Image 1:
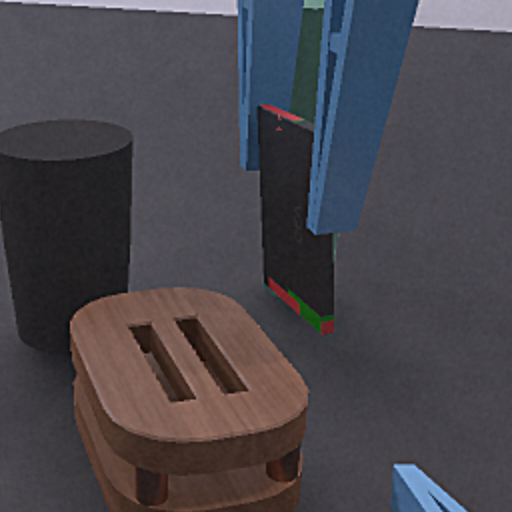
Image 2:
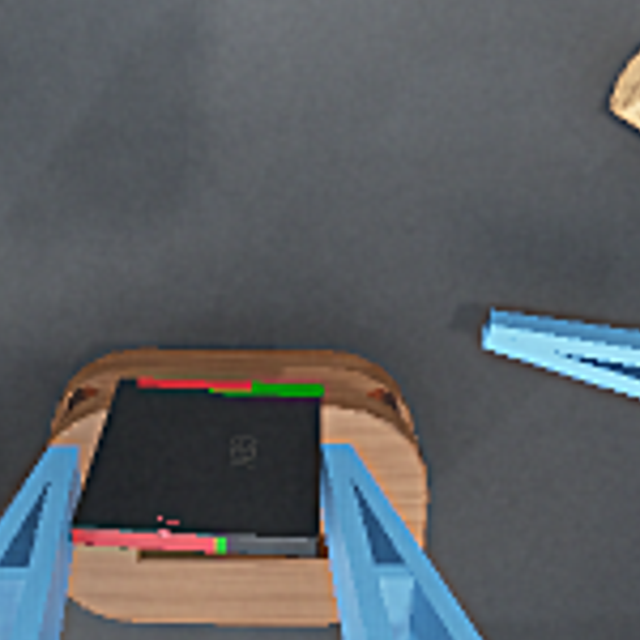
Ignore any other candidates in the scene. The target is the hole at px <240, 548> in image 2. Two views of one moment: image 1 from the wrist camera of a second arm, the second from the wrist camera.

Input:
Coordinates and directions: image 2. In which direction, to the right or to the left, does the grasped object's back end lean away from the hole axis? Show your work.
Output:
Leading end at (220,388)
30 mm back along its center line: (195,532)
If it were straight, that would be at (217,516)
The difference has a component of 22.1 px to the left
At about 10.34 px/mm, that's 22.1 / 10.34 = 2.1 mm
Its back end leans asin(2.1 / 30) = 4° that way, so its leading end points to the right
Answer: left
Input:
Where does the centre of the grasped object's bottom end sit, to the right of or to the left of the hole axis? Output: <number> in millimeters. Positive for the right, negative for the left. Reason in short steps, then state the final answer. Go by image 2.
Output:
Leading end at (220,388), hole at (240,548)
Gap along the axis ≈ 4.6 mm
Pushed straight in, it lands at (221,372)
Its miss has a component of 21.3 px to the left
Scale that way ≈ 8.03 px/mm
Offset = 21.3 / 8.03 = 2.7 mm
Answer: -2.7
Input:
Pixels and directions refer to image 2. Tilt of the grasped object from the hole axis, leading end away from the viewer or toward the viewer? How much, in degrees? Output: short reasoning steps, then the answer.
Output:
If it were straight, the grasped object would be seen about 24° from end-on
It's seen about 28° from end-on
Its back end leans 28 - 24 = 4° away from the viewer, so its leading end points toward the viewer
Answer: 4° toward
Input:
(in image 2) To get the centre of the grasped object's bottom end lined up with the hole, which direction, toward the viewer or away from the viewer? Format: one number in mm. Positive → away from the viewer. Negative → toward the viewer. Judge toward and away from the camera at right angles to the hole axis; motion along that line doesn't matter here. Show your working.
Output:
Image 2: leading end at (220,388), hole at (240,548)
Image 1: leading end at (296,306), hole at (160,358)
Let g be the gap along the axis, d the offset away from image 2's camera, and s the offset to the right in image 2
s ≈ -2.7 mm
In image 2 it looks -18.7 mm out along the axis: 0.52 g + 0.85 d + 0.01 s = -18.7
In image 1 it looks 8.7 mm out along the axis: 0.87 g - 0.14 d - 0.48 s = 8.7
Solving: g = 4.5 mm, d = -24.7 mm
Answer: 24.7
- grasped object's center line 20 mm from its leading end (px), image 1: (293,192)
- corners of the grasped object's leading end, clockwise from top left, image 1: (263,283), (274,281), (333,333), (321,335)
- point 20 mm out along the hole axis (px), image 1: (160,245)
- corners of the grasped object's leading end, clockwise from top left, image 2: (119,376), (323,384), (322,400), (120,392)
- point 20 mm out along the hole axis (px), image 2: (240,637)
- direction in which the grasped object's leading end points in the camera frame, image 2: [0.12, -0.37, 0.92]
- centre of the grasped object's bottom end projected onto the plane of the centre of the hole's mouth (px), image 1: (294,330)
